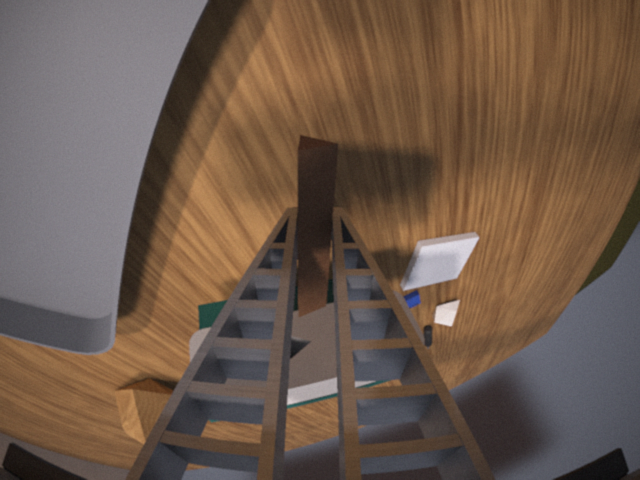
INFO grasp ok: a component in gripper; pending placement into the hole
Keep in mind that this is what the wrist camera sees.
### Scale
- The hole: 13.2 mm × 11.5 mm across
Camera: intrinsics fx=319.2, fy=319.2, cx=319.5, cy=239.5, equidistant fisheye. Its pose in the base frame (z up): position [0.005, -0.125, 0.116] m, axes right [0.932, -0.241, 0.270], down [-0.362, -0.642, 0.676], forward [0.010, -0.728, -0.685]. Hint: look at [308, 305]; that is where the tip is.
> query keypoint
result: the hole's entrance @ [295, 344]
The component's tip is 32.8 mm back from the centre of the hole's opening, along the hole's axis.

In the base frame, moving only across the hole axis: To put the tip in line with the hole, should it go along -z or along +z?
-z
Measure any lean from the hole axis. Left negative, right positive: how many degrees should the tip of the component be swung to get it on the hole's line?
2°
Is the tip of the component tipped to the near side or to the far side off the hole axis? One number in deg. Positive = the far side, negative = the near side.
-6
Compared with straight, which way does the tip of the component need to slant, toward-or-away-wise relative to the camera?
Away from the camera
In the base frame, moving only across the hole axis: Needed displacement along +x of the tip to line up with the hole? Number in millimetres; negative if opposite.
-6
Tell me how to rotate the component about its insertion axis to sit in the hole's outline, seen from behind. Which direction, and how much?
Counterclockwise, 16 degrees
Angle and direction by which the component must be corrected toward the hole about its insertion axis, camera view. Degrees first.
16° counterclockwise
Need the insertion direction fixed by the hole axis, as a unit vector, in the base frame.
[-0.27, -0.96, 0.00]
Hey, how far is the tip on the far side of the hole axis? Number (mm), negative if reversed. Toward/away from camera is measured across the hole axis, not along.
-1
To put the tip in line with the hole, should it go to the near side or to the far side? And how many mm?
1 mm to the far side
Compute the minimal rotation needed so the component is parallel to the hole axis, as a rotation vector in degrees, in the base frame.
[6, -2, 3]
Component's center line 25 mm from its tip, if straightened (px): [307, 260]
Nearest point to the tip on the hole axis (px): [291, 305]
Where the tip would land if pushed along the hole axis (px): [309, 345]
